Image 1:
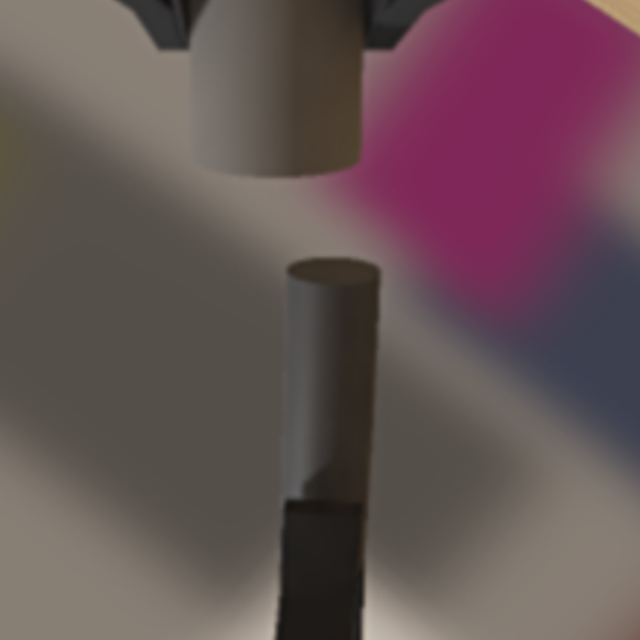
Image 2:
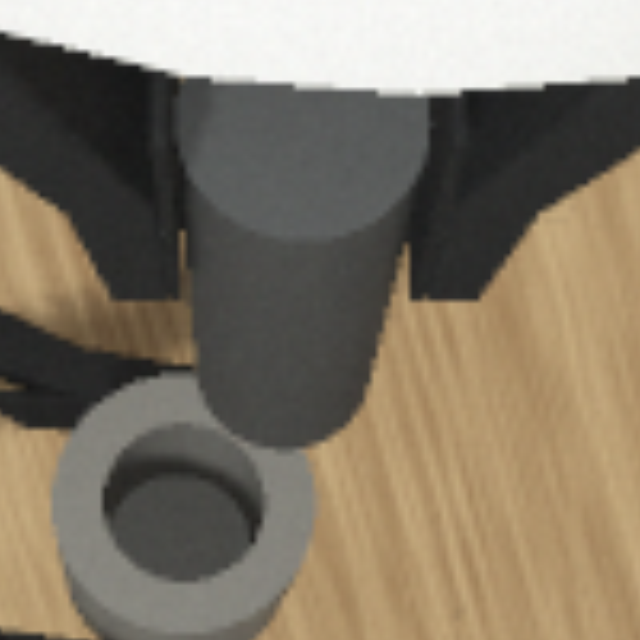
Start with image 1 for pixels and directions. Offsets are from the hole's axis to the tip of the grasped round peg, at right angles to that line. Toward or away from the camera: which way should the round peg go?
Toward the camera
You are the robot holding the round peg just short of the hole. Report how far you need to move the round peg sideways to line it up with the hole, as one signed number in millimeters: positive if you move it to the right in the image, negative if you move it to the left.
-10.6 mm
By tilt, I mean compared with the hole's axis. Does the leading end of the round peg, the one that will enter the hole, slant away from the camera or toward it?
away
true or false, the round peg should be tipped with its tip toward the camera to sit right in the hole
true
